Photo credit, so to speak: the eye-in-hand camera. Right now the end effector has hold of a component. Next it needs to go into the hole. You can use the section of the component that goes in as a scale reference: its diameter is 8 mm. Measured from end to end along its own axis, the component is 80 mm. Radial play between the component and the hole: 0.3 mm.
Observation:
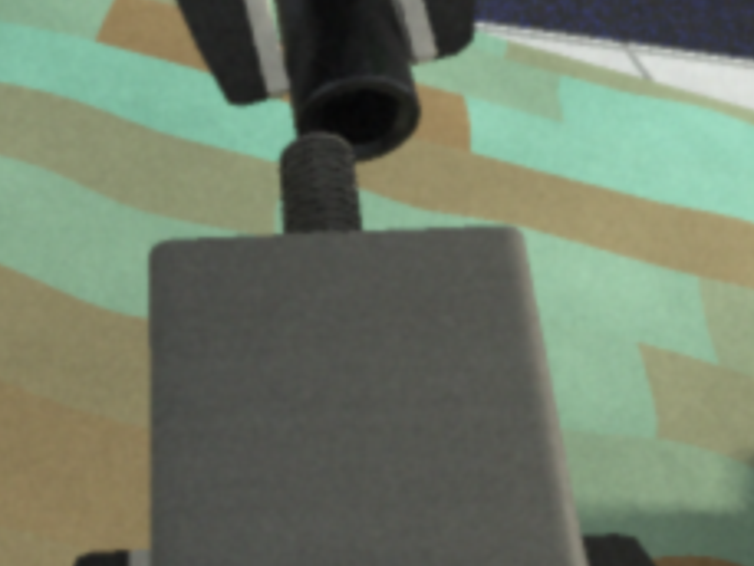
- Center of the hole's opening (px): (358, 123)
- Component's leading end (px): (315, 157)
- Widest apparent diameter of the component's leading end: 74 px
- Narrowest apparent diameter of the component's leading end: 48 px
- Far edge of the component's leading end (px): (320, 180)
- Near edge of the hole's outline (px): (353, 95)
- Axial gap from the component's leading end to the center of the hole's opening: 3.1 mm
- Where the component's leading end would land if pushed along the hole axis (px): (312, 135)
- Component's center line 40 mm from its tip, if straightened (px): (377, 519)
